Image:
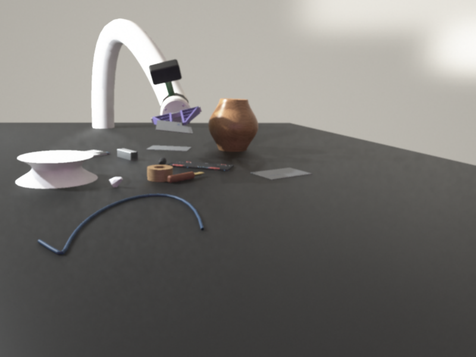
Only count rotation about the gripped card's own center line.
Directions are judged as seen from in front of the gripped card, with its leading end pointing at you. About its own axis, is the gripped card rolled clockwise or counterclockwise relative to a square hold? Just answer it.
Clockwise
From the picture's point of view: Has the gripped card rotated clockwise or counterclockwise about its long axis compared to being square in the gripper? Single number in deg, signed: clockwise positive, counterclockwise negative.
+20
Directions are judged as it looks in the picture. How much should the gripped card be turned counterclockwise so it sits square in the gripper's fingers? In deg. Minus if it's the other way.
+20
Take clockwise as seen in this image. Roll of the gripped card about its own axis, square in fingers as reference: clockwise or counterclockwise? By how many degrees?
Clockwise, 20 degrees
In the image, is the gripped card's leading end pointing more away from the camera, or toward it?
Toward
